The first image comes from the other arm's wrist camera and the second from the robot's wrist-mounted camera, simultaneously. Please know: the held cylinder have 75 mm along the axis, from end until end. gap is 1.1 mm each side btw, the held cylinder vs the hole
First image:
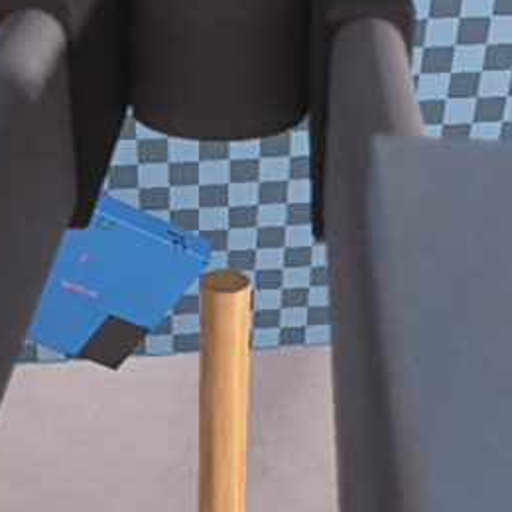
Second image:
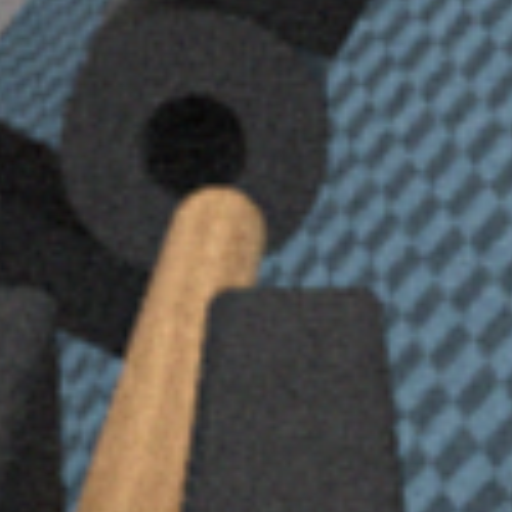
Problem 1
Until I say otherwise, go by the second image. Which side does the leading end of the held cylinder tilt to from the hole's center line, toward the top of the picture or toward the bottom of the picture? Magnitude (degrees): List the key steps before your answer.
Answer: Leading end at x=217, y=235
50 mm back along its center line: x=161, y=455
If it were straight, that would be at x=190, y=466
The difference has a component of 9.9 px toward the top of the picture
At about 17.06 px/mm, that's 9.9 / 17.06 = 0.6 mm
Its rear end leans asin(0.6 / 50) = 1° that way, so its leading end points toward the bottom of the picture
Final answer: 1° down
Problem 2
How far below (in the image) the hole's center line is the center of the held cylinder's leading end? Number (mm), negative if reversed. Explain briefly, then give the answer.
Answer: Leading end at x=217, y=235, hole at x=193, y=147
Gap along the axis ≈ 27.3 mm
Pushed straight in, it lands at x=227, y=153
Its miss has a component of 5.9 px toward the bottom of the picture
Scale that way ≈ 11.7 px/mm
Offset = 5.9 / 11.7 = 0.5 mm
Final answer: 0.5
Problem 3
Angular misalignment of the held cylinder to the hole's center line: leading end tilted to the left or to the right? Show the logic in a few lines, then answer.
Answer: Leading end at x=217, y=235
50 mm back along its center line: x=161, y=455
If it were straight, that would be at x=190, y=466
The difference has a component of 28.8 px to the left
At about 18.14 px/mm, that's 28.8 / 18.14 = 1.6 mm
Its rear end leans asin(1.6 / 50) = 2° that way, so its leading end points to the right
Final answer: right
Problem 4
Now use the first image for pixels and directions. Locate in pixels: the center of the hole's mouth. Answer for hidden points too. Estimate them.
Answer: x=219, y=107
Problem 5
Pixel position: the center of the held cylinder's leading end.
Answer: x=225, y=280
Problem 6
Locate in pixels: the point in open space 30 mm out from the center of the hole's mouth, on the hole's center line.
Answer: x=217, y=308
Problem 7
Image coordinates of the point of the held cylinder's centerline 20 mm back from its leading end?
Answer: x=222, y=402
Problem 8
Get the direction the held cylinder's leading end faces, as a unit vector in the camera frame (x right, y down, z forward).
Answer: [0.01, -0.97, -0.26]
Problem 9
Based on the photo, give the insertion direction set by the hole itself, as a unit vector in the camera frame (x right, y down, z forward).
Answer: [0.00, -0.96, -0.29]
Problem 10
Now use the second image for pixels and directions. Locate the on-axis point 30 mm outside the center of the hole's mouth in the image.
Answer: x=177, y=237
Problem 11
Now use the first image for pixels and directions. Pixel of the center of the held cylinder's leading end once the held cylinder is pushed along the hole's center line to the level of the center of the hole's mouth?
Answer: x=227, y=100
